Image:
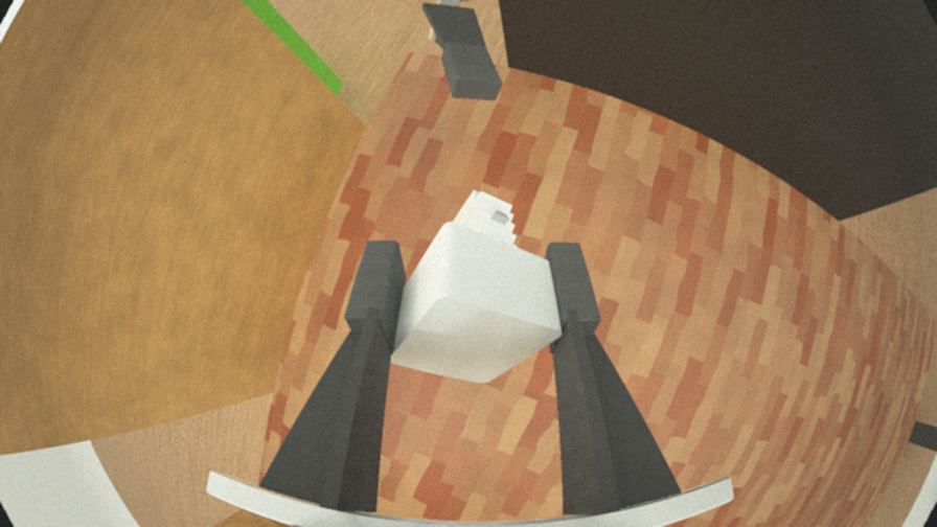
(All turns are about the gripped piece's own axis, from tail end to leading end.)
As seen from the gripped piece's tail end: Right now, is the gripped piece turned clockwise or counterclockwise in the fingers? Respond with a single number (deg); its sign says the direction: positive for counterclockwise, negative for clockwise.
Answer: -28
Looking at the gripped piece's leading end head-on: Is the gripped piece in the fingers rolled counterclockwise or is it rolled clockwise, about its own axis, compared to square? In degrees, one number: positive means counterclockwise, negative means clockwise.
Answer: 28
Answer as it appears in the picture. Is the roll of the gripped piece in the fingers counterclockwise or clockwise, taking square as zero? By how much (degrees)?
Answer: 28 degrees clockwise
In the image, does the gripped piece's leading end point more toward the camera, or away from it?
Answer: away
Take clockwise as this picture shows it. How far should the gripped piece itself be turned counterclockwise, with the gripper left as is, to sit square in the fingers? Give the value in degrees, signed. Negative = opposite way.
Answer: 28
